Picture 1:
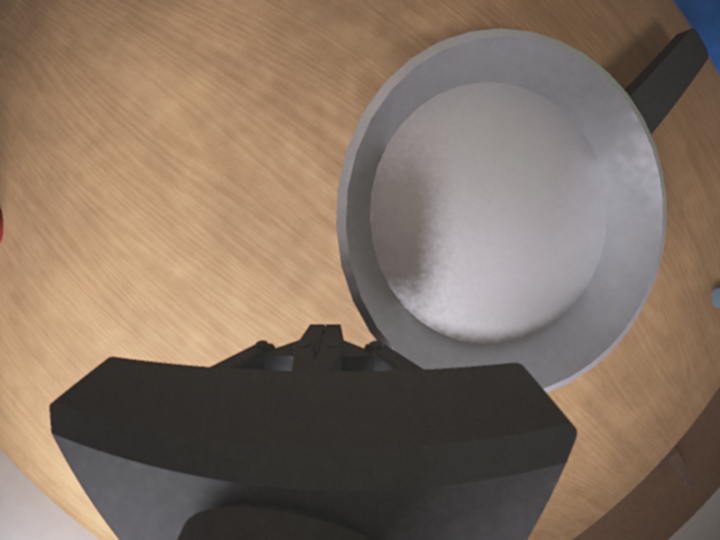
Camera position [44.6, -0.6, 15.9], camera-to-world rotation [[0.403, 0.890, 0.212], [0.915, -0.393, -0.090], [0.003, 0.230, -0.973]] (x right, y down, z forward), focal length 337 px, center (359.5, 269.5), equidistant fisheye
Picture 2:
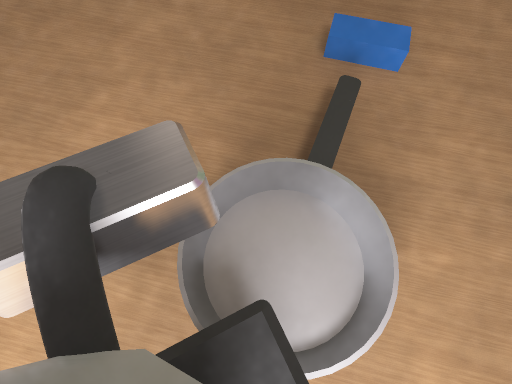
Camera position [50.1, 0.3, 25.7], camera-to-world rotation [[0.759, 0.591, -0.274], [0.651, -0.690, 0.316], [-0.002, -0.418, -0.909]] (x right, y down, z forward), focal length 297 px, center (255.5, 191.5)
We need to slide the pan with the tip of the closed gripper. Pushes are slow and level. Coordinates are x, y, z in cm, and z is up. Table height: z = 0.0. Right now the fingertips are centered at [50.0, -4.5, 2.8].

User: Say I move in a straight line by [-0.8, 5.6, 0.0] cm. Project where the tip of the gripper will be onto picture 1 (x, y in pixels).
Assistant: [441, 277]

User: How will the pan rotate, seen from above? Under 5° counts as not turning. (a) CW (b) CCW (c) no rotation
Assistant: c
